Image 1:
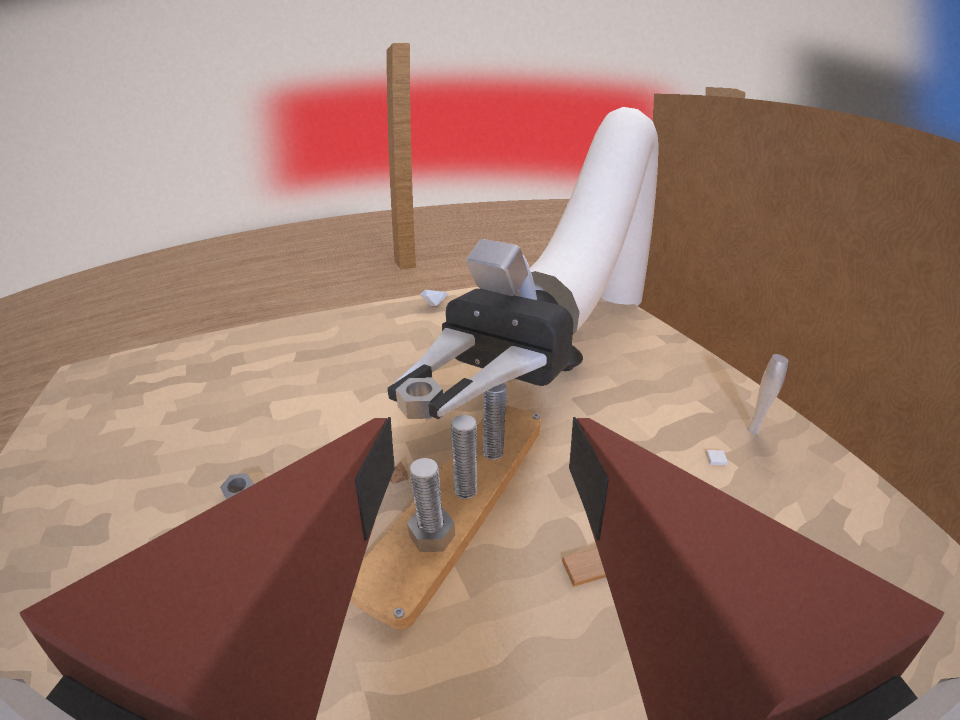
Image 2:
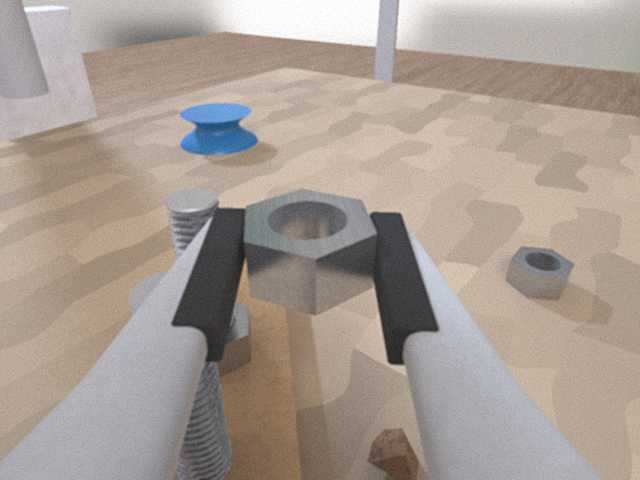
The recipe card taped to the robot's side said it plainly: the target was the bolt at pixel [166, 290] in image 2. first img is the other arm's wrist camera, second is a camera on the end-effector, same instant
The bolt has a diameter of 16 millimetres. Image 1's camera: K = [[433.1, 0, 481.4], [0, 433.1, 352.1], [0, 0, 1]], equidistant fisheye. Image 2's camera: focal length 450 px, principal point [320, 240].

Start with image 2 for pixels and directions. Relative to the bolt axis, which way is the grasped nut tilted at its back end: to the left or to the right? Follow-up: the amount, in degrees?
0.0°
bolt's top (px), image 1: [463, 422]
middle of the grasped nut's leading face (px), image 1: [420, 406]
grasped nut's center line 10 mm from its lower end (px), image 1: [419, 393]
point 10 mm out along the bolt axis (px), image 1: [463, 409]
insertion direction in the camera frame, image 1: [-0.01, 0.87, 0.49]
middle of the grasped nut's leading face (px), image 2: [308, 272]
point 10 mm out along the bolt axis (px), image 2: [157, 250]
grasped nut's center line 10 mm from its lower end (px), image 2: [308, 233]
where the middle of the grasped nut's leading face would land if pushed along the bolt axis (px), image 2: [308, 277]
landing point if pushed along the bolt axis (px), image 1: [420, 408]

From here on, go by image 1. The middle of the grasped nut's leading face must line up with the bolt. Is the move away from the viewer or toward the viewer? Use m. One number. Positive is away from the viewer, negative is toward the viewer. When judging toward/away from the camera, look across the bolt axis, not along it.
-0.016

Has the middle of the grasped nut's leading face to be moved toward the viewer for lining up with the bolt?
yes
